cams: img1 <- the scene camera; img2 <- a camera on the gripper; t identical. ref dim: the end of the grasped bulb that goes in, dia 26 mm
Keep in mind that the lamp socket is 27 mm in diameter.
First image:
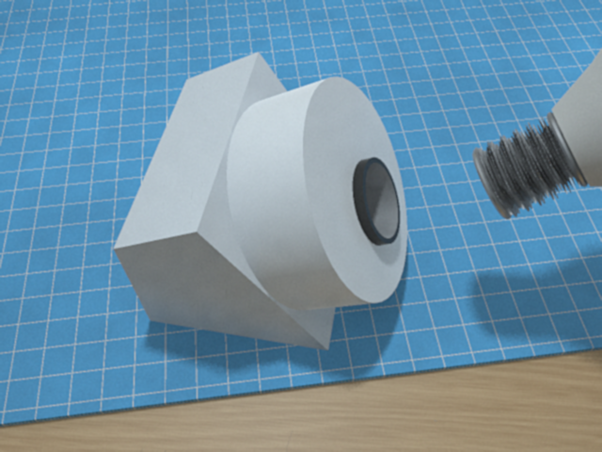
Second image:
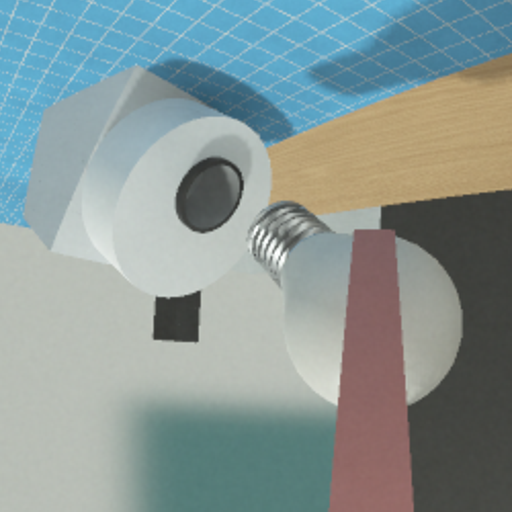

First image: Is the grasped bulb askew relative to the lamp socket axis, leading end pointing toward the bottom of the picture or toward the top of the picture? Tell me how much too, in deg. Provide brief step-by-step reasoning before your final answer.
Leading end at [489, 185]
30 mm back along its center line: [584, 141]
If it were straight, that would be at [591, 165]
The difference has a component of 24.5 px toward the top of the picture
At about 3.37 px/mm, that's 24.5 / 3.37 = 7.3 mm
Its back end leans asin(7.3 / 30) = 14° that way, so its leading end points toward the bottom of the picture
Answer: 14° down
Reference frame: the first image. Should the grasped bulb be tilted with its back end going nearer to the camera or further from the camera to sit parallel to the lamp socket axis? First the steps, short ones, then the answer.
If it were straight, the grasped bulb would be seen about 78° from end-on
It's seen about 81° from end-on
Its back end leans 81 - 78 = 3° further from the camera, so its leading end points nearer to the camera
Answer: nearer
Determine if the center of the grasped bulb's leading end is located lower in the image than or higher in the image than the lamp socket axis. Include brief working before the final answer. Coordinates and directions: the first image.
Leading end at [489, 185], lamp socket at [382, 200]
Gap along the axis ≈ 36.6 mm
Pushed straight in, it lands at [384, 205]
Its miss has a component of 5.4 px toward the bottom of the picture
Scale that way ≈ 2.84 px/mm
Offset = 5.4 / 2.84 = 1.9 mm
Answer: lower
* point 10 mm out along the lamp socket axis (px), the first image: [409, 195]
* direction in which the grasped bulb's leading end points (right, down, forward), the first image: [-0.80, 0.40, 0.44]
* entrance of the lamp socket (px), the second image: [213, 197]
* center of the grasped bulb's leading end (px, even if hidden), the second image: [278, 231]
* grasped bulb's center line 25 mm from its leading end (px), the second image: [314, 267]
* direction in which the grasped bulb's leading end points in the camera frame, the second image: [-0.60, -0.51, 0.62]
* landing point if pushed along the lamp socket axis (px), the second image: [216, 193]
